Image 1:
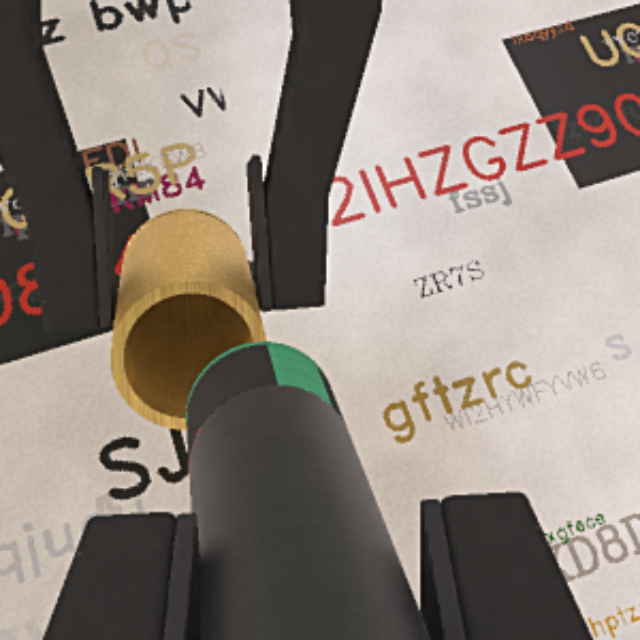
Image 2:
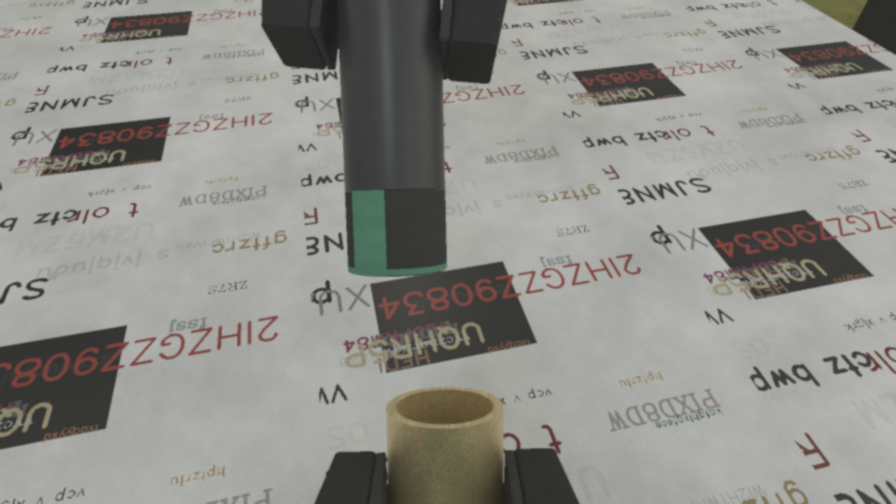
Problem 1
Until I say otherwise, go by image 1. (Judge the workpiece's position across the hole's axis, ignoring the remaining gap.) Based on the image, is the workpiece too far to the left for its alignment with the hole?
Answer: No

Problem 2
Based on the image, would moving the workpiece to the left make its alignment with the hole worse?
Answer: No

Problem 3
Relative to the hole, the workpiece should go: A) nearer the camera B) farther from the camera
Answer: B

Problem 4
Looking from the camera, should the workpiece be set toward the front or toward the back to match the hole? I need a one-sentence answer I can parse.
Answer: It should be set toward the back.
